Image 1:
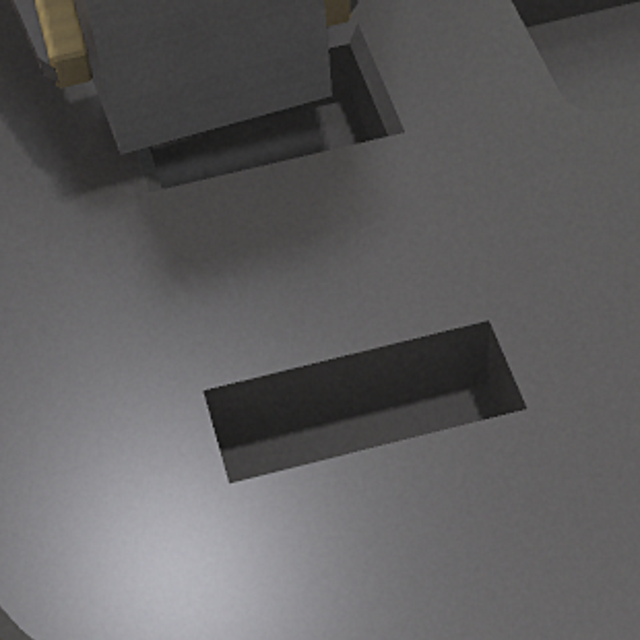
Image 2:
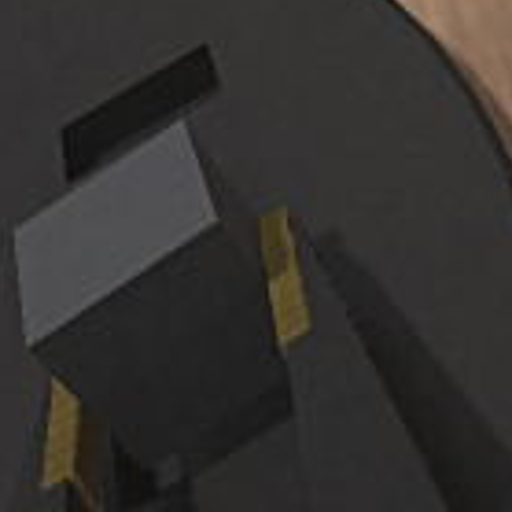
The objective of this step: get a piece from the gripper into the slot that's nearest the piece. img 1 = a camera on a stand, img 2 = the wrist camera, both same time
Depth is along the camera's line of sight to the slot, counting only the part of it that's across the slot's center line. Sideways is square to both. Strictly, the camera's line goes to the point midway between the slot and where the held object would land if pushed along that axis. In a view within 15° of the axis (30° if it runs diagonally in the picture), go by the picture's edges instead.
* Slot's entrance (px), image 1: (257, 104)
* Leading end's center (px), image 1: (208, 82)
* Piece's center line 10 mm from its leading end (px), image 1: (198, 22)
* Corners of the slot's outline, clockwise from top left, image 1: (131, 82), (348, 33), (388, 126), (160, 180)
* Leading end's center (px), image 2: (216, 351)
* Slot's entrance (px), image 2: (194, 380)
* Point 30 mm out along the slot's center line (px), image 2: (100, 273)
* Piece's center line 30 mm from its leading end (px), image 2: (122, 240)
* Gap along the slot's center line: 4.7 mm
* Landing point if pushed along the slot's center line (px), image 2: (229, 367)
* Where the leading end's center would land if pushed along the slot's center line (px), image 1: (212, 108)
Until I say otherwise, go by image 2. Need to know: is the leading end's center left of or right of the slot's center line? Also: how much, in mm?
Right, 5.0 mm
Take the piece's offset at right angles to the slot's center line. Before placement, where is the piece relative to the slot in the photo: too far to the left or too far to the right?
It's too far to the right.
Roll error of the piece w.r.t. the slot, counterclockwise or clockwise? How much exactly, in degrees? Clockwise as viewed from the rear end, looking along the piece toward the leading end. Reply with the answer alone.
Counterclockwise, 4°
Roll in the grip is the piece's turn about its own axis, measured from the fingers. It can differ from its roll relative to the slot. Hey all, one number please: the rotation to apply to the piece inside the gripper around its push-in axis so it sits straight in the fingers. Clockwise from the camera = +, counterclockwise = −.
3°
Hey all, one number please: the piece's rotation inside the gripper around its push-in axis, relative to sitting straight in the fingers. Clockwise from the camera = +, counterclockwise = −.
-3°
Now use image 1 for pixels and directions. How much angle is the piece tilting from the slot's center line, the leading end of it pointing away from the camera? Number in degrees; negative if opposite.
0
